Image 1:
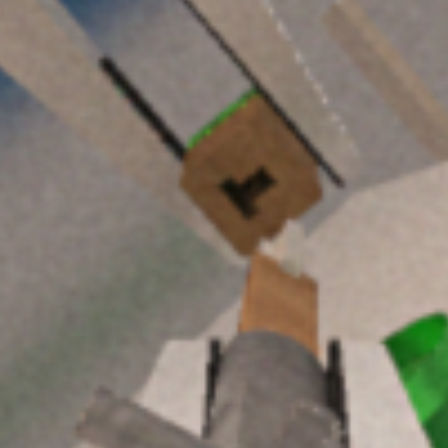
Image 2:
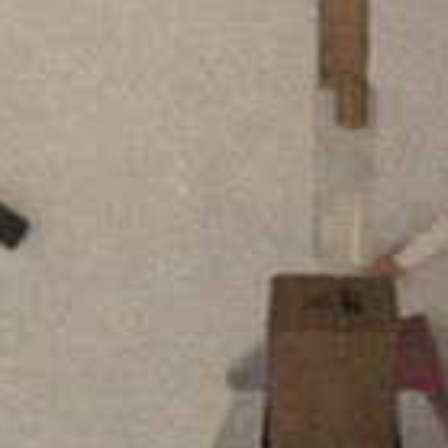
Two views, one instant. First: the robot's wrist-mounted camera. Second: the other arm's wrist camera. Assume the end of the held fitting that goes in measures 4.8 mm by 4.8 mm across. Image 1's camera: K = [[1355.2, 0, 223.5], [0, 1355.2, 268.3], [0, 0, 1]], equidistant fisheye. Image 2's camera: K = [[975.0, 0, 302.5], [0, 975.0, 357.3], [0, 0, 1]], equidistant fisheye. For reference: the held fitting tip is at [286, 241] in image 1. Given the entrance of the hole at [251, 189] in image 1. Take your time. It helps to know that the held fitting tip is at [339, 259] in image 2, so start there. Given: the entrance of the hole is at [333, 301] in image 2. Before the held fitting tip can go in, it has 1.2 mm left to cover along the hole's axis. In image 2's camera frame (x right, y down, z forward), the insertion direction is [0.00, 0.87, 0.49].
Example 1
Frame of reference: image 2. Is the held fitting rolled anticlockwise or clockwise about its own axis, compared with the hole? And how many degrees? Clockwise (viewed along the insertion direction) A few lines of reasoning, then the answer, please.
Across its tip, its midline runs from [316, 263] to [361, 255]
Matched to the hole, that would run from [314, 259] to [363, 259]
So it's rolled about 23° anticlockwise
So: 23 degrees anticlockwise
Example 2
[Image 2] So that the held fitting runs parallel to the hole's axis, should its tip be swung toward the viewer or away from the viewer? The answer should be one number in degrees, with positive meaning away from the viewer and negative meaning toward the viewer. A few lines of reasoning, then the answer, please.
Tip at [339, 259]
20 mm back along its center line: [342, 58]
If it were straight, that would be at [341, 55]
The difference has a component of 2.4 px toward the viewer
At about 2.24 px/mm, that's 2.4 / 2.24 = 1.1 mm
Its back end leans asin(1.1 / 20) = 3° that way, so its tip points away from the viewer
So: -3
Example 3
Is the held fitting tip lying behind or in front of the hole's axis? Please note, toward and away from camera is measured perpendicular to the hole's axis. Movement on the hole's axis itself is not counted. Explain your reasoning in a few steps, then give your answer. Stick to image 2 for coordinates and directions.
Image 2: tip at [339, 259], hole at [333, 301]
Image 1: tip at [286, 241], hole at [251, 189]
Let g be the gap along the axis, d the offset away from image 2's camera, and s the offset to the right in image 2
s ≈ 0.5 mm
In image 2 it looks 4.1 mm out along the axis: 0.9 g + 0.44 d = 4.1
In image 1 it looks 4.0 mm across the axis (right is positive): 0.64 d - 0.77 s = 4.0
Solving: g = 1.2 mm, d = 6.9 mm
So: behind
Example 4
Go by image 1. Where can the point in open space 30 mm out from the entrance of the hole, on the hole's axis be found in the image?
[249, 267]
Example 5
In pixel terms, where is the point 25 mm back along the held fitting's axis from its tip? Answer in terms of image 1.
[281, 303]
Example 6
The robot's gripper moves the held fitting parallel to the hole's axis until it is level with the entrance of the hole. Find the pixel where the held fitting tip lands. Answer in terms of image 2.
[339, 270]
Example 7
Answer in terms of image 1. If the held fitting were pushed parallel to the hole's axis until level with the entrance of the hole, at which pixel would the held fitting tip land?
[285, 238]
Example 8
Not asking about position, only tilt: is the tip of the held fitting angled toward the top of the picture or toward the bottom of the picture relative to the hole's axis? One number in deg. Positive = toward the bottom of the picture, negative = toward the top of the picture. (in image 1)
+2
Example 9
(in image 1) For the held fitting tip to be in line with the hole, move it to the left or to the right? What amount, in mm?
3.9 mm left
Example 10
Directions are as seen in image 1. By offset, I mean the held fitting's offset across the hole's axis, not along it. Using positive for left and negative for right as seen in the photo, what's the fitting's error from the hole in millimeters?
-3.9 mm
